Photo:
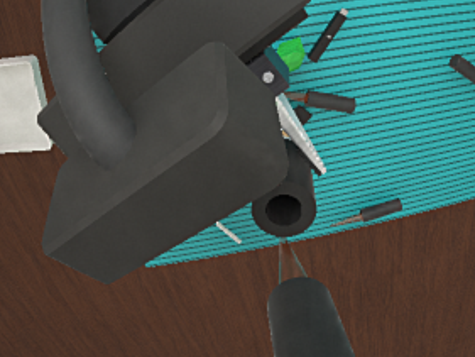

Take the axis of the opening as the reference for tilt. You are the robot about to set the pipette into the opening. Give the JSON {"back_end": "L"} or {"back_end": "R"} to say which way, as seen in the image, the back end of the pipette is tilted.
{"back_end": "R"}
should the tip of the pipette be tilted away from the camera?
no
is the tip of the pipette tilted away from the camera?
yes
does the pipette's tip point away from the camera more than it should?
yes
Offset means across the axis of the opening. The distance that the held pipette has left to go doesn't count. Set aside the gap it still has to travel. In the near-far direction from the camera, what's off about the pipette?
It's too near the camera.
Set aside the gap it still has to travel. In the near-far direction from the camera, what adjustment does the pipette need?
Move it farther from the camera.
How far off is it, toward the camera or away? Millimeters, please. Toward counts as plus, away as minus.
+2.7 mm
